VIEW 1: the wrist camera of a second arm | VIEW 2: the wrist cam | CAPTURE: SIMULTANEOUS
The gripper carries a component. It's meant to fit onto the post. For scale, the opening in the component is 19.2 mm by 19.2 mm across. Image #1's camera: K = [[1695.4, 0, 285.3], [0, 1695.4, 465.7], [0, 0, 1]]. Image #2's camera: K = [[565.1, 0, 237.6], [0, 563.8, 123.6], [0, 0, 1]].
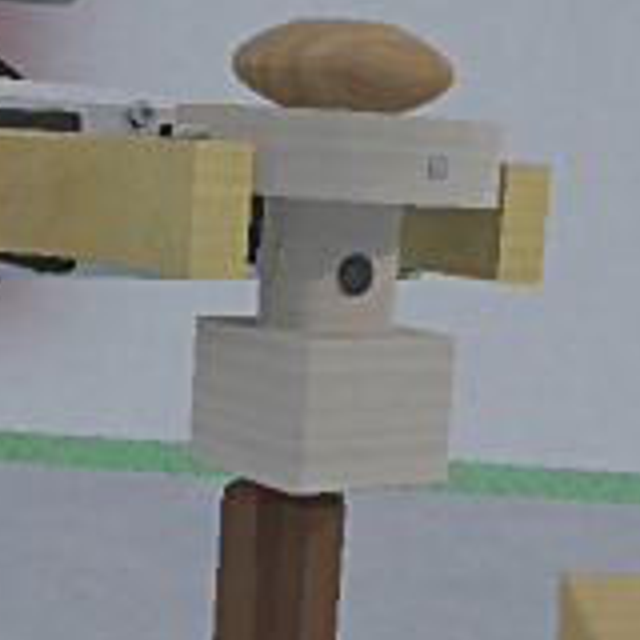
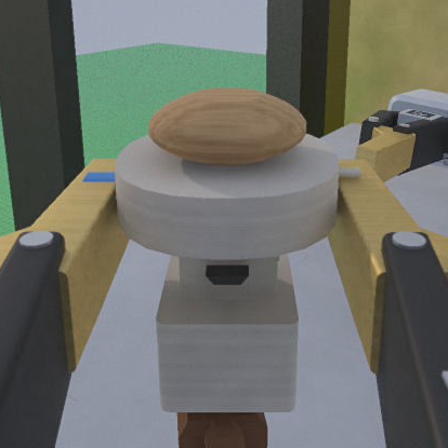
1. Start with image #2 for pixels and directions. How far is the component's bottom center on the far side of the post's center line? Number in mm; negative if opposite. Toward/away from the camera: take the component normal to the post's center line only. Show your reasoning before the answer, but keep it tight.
Image #2: bottom at (229, 366), post at (221, 410)
Image #1: bottom at (315, 470), post at (284, 481)
Let g be the gap along the axis, d the offset away from image #2's camera, and s the offset to the right in image #2
s ≈ 1.7 mm
In image #2 it looks 8.8 mm out along the axis: 0.73 g + 0.68 d - 0.01 s = 8.8
In image #1 it looks 1.9 mm out along the axis: 0.98 g - 0.15 d - 0.12 s = 1.9
Solving: g = 3.5 mm, d = 9.2 mm
So: 9.2
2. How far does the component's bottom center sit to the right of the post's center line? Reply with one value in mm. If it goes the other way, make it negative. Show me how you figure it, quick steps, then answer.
Bottom at (229, 366), post at (221, 410)
Gap along the axis ≈ 3.5 mm
Pushed straight on, it lands at (229, 379)
Its miss has a component of 8.0 px right
Scale that way ≈ 4.66 px/mm
Offset = 8.0 / 4.66 = 1.7 mm
So: 1.7
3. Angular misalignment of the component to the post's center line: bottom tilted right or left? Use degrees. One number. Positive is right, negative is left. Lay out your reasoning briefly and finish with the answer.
Bottom at (229, 366)
50 mm back along its center line: (227, 151)
If it were straight, that would be at (227, 151)
The difference has a component of 0.0 px right
At about 5.09 px/mm, that's 0.0 / 5.09 = 0.0 mm
Its tail end leans asin(0.0 / 50) = 0° that way
So: 0
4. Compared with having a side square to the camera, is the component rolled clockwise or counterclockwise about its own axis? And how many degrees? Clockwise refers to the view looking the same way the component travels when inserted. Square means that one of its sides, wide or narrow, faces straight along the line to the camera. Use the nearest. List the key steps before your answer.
Across its bottom, its midline runs from (167, 365) to (290, 366)
Square to the camera, that would run from (167, 367) to (290, 365)
So it's rolled about 1° clockwise
So: 1 degree clockwise
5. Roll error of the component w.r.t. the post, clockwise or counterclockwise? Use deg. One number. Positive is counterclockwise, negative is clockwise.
-9
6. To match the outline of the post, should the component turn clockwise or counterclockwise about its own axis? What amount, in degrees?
9 degrees counterclockwise
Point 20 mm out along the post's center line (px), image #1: (293, 346)
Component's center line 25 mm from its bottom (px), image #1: (327, 293)
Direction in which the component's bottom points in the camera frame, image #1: [-0.06, 0.98, 0.18]
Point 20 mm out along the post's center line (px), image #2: (220, 327)
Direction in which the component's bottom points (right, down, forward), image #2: [0.00, 0.96, 0.27]
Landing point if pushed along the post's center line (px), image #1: (313, 494)
